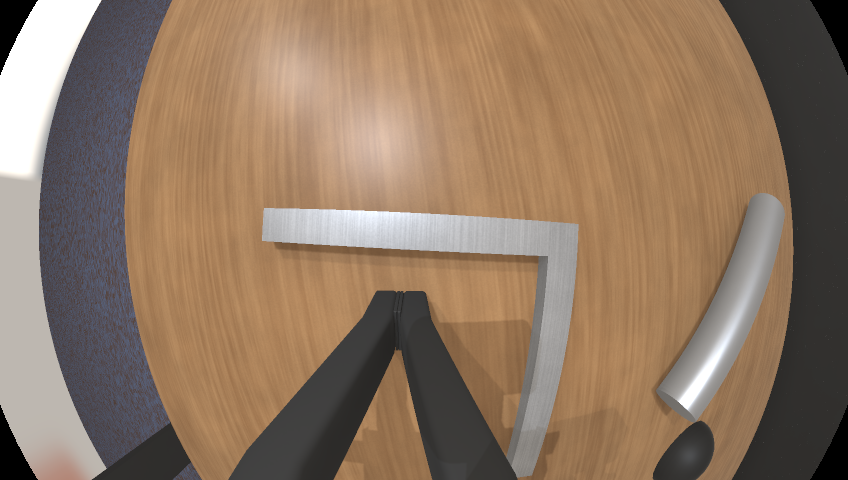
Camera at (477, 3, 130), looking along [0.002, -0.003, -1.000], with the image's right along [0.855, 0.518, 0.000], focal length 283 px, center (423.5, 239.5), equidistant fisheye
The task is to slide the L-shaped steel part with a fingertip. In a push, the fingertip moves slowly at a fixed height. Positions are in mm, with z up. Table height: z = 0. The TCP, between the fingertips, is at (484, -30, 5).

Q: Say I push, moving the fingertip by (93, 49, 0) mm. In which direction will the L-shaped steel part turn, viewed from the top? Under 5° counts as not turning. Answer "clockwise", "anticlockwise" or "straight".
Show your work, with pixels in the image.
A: The push goes from (401, 310) to (603, 311).
In the image, it goes mostly right.
The center of mass is at (483, 312).
The push's line passes through the center of mass.
Pushing right, through the center of mass, slides it with almost no turn.
Answer: straight

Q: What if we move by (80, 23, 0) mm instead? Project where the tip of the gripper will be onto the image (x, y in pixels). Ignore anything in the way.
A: (562, 344)

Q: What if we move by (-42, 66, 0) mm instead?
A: (397, 139)

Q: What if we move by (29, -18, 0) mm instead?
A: (435, 369)
